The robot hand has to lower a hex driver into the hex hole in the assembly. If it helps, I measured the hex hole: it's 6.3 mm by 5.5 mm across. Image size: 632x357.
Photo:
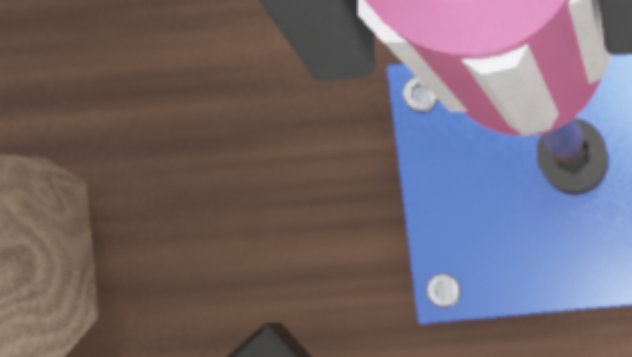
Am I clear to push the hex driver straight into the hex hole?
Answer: Yes. It's lined up and straight, so slide it straight in.

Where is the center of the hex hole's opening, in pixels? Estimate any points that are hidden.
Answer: [571, 154]

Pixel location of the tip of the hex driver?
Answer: [568, 148]

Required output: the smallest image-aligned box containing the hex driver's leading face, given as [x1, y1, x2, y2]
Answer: [553, 131, 584, 165]

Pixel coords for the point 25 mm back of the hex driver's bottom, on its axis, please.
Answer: [556, 123]

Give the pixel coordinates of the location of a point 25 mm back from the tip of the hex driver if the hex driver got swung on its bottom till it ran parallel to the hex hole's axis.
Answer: [557, 123]

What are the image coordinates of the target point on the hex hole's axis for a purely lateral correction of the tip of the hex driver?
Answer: [569, 148]

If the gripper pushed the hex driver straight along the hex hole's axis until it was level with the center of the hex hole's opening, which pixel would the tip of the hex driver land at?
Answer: [571, 154]
